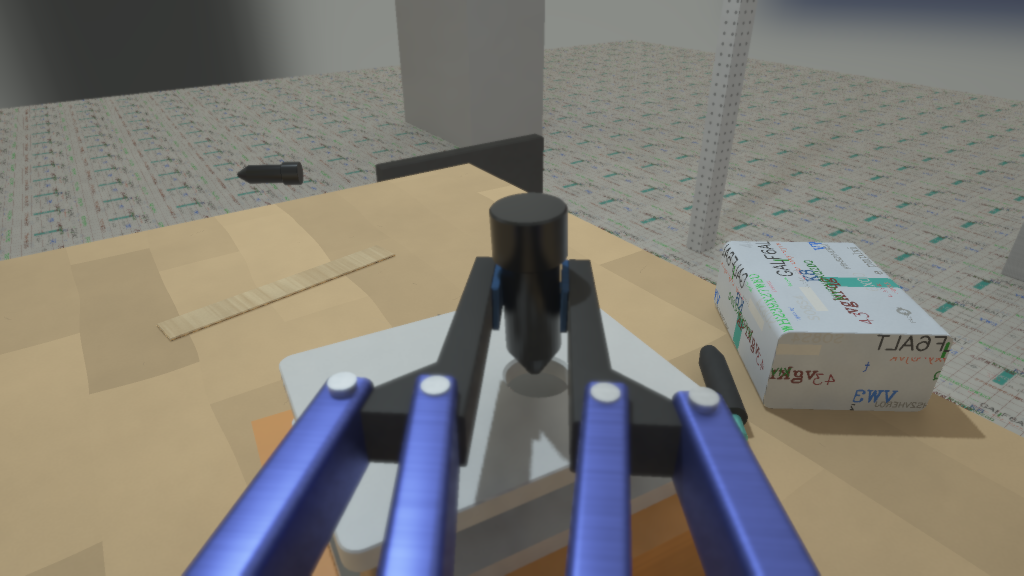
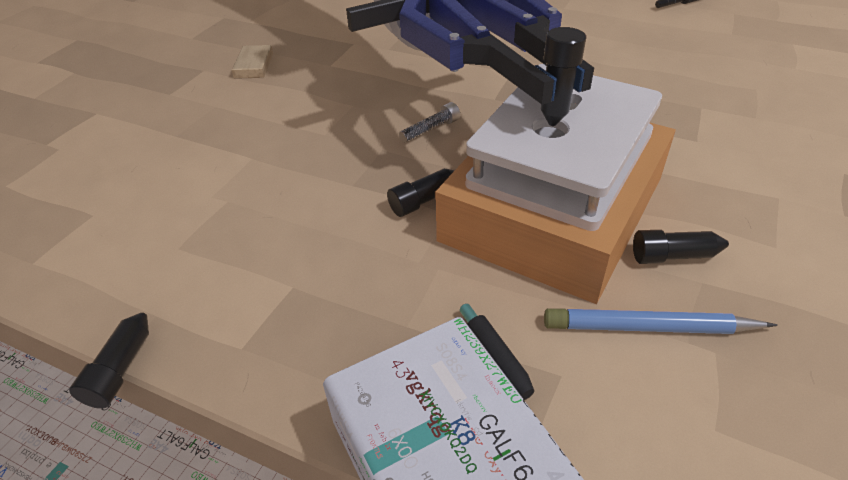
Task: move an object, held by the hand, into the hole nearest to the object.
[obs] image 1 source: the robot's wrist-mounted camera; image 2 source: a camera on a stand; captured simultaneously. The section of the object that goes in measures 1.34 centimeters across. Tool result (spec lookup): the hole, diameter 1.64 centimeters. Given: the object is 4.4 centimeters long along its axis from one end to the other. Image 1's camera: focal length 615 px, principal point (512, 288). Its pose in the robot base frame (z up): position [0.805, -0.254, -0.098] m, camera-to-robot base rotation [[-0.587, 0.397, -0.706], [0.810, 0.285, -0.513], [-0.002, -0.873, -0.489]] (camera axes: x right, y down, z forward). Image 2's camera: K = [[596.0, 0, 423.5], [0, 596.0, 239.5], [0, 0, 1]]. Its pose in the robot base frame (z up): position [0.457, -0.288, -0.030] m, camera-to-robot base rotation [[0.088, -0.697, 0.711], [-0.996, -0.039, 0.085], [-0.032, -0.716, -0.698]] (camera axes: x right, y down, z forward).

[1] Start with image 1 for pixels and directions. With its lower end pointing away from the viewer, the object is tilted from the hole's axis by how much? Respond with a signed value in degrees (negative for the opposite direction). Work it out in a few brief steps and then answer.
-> If it were straight, the object would be seen about 53° from end-on
It's seen about 52° from end-on
Its top leans 53 - 52 = 1° toward the viewer, so its lower end points away from the viewer
Answer: +1

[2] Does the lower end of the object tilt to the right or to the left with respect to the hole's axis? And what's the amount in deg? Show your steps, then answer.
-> Lower end at (534, 370)
30 mm back along its center line: (530, 264)
If it were straight, that would be at (536, 262)
The difference has a component of 6.3 px to the left
At about 4.47 px/mm, that's 6.3 / 4.47 = 1.4 mm
Its top leans asin(1.4 / 30) = 3° that way, so its lower end points to the right
Answer: Right, 3°
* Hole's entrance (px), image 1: (538, 374)
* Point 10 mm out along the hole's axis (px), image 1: (538, 341)
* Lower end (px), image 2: (552, 124)
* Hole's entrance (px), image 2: (550, 127)
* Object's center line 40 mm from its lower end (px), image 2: (565, 42)
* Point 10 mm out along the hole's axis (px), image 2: (553, 108)
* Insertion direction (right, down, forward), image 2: [0.03, 0.72, 0.70]
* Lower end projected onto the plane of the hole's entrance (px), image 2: (552, 126)
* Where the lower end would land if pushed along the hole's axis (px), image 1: (534, 374)

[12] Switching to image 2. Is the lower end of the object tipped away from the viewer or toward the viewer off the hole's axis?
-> Toward

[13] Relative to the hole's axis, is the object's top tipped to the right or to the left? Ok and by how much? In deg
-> Right, 1°

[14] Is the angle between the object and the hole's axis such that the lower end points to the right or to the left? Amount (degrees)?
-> Left, 1°
